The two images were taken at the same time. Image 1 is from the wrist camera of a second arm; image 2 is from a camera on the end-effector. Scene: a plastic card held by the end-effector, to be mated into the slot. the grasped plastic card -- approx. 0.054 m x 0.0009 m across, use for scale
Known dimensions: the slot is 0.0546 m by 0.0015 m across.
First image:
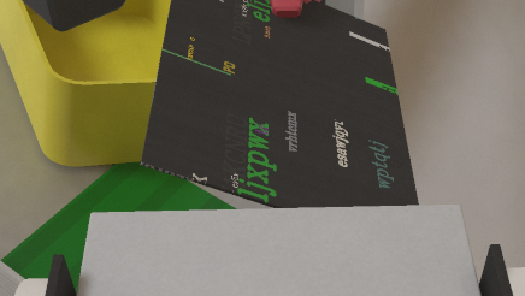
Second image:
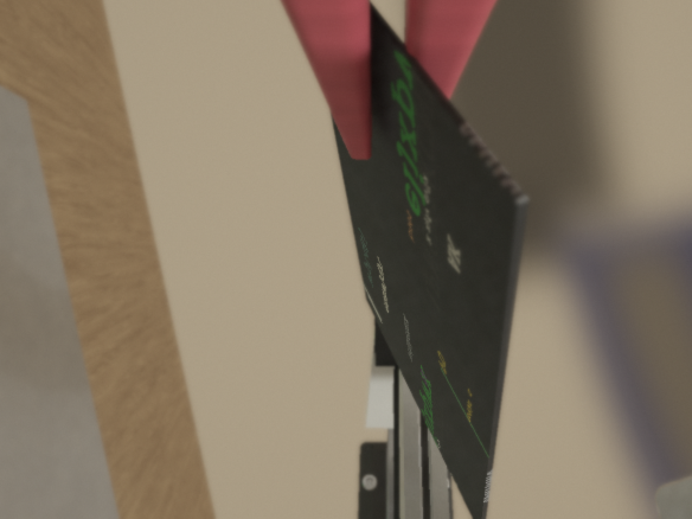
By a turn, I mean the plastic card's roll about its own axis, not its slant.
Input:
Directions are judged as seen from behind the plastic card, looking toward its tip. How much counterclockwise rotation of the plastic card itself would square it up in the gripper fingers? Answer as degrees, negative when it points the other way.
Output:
-23

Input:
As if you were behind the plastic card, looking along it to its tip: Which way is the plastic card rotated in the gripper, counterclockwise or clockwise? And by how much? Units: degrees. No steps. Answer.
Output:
23 degrees counterclockwise

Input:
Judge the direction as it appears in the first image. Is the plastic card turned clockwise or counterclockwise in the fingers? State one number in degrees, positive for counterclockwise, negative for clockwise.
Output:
-23
